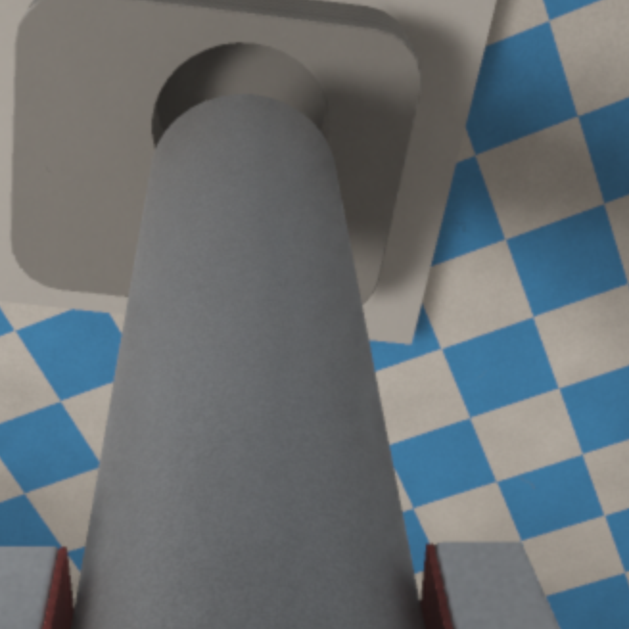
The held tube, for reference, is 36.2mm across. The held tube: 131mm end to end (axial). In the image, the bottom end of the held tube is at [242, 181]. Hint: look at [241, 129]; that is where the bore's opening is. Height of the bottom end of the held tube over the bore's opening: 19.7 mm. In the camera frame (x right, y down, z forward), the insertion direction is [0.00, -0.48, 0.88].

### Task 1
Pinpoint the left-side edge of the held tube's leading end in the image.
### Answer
[150, 182]
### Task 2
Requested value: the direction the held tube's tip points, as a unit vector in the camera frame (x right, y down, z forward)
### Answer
[0.00, -0.48, 0.88]
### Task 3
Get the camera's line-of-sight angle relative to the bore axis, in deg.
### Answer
23
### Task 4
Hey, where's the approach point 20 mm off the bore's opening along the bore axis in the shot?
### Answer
[242, 170]
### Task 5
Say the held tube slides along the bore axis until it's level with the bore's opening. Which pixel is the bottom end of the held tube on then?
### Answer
[242, 140]
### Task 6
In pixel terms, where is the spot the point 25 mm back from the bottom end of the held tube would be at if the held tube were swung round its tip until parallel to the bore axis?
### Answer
[243, 244]
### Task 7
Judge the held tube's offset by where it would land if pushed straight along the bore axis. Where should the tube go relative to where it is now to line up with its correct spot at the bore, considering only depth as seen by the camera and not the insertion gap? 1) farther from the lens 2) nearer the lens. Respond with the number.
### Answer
2
